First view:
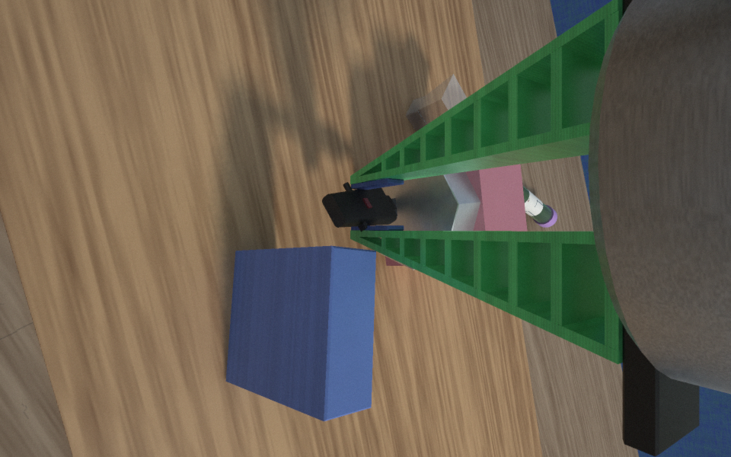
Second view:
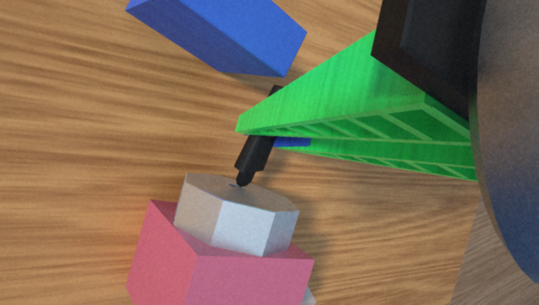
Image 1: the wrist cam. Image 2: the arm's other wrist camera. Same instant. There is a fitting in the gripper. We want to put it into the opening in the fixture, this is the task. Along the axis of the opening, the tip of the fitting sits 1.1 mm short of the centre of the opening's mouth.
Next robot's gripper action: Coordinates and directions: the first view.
Tilt the fitting's tail end 15 deg away from the camera, pivoting on its tip. Turn it 25 deg clockwise, as seen from its tail end. Shift the fitting 2 mm down in the image and 1 mm away from the camera. Then push it straight in.
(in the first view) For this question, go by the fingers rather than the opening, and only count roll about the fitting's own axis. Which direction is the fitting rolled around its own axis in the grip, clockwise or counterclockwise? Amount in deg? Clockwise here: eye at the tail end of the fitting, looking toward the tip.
Counterclockwise, 30 deg
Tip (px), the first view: (391, 204)
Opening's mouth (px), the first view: (392, 207)
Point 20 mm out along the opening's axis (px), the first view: (363, 210)
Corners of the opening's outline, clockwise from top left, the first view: (387, 199), (395, 198), (397, 216), (389, 217)
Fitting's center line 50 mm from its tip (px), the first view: (334, 210)
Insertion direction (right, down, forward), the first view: [0.68, -0.10, 0.72]
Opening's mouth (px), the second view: (237, 186)
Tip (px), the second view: (241, 185)
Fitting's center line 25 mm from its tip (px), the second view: (262, 139)
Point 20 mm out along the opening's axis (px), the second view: (248, 146)
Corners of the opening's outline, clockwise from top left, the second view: (226, 183), (242, 185), (247, 189), (231, 186)
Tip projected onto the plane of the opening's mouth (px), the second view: (240, 187)
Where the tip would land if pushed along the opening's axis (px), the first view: (393, 204)
